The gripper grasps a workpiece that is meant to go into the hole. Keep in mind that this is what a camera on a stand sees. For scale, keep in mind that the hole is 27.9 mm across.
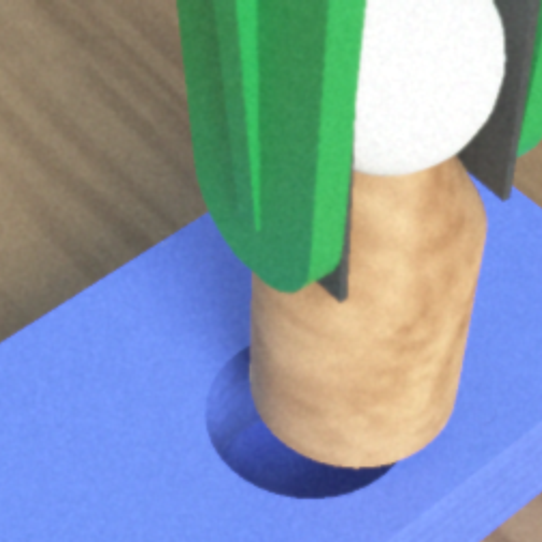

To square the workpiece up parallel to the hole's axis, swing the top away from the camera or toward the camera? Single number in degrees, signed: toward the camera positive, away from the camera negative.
-1

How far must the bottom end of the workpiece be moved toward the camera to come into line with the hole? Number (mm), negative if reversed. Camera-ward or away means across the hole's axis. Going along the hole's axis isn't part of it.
4

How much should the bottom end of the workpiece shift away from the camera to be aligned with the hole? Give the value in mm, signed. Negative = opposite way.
-4

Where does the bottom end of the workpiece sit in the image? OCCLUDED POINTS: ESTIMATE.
(353, 383)

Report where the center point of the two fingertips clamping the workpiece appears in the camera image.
(370, 200)

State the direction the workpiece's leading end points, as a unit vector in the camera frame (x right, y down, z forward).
[-0.08, 0.53, 0.84]

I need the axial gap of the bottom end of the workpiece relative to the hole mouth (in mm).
2 mm

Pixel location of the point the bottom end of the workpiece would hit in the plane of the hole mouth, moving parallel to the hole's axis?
(352, 392)
